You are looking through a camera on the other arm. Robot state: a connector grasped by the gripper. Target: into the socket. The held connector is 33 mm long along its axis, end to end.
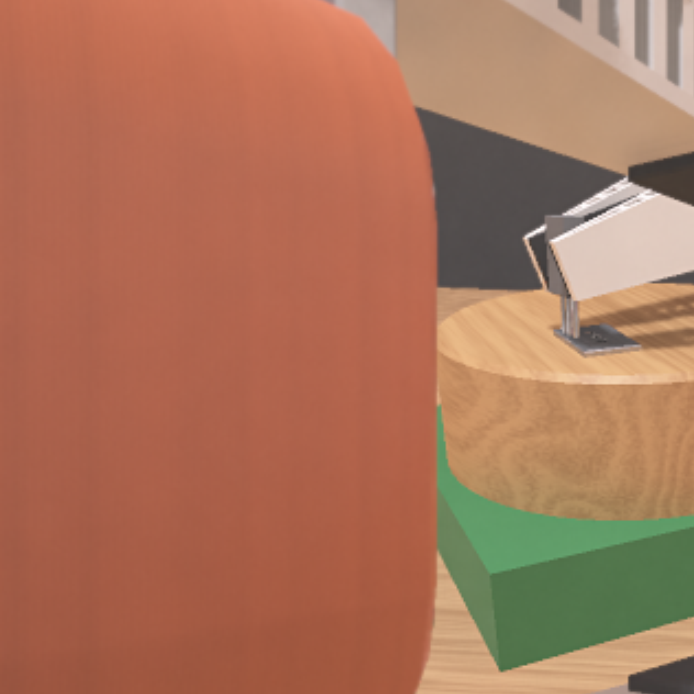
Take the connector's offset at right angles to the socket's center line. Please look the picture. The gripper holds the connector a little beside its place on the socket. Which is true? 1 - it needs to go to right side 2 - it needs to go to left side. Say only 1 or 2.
1

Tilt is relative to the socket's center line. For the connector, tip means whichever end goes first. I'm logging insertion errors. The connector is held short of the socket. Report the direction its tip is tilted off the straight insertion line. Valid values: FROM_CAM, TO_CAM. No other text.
TO_CAM

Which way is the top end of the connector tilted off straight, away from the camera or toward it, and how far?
Away from the camera, 6 degrees

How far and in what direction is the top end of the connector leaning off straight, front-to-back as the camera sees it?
6° away from the camera
